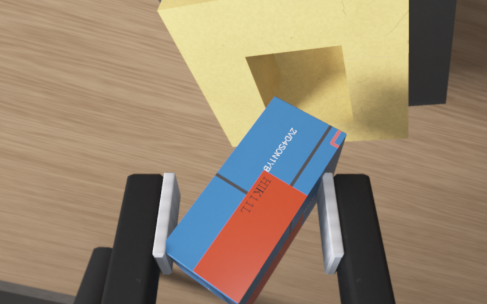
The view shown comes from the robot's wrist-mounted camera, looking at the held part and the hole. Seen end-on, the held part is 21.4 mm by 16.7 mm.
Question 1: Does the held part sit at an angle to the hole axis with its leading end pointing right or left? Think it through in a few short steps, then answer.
Leading end at x=306, y=138
30 mm back along its center line: x=229, y=251
If it were straight, that would be at x=294, y=269
The difference has a component of 67.6 px left
At about 5.21 px/mm, that's 67.6 / 5.21 = 13.0 mm
Its tail end leans asin(13.0 / 30) = 26° that way, so its leading end points right
=> Right

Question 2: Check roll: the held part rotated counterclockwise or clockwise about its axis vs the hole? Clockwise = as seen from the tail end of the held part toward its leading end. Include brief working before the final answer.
Across its leading end, its midline runs from x=275, y=121 to x=339, y=156
Matched to the hole, that would run from x=276, y=127 to x=339, y=151
So it's rolled about 17° clockwise
=> Clockwise

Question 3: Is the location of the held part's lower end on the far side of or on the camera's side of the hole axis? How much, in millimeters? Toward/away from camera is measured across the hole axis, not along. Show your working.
Leading end at x=306, y=138, hole at x=302, y=91
Gap along the axis ≈ 17.4 mm
Pushed straight in, it lands at x=311, y=82
Its miss has a component of 10.1 px towards the camera
Scale that way ≈ 2.74 px/mm
Offset = 10.1 / 2.74 = 3.7 mm
=> 3.7 mm to the camera's side

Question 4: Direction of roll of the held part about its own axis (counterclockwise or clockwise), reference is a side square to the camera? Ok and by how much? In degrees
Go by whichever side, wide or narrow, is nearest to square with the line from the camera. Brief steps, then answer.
Across its leading end, its midline runs from x=275, y=121 to x=339, y=156
Square to the camera, that would run from x=275, y=118 to x=337, y=159
So it's rolled about 12° counterclockwise
=> 12 deg counterclockwise

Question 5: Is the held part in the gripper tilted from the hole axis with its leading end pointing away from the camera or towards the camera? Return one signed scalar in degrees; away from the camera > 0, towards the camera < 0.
-8

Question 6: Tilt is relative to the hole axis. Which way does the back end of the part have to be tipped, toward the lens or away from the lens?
Toward the lens
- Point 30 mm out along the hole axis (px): x=291, y=194
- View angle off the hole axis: 48 deg
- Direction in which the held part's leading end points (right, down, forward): [0.56, -0.75, 0.35]
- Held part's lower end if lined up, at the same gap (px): x=296, y=147
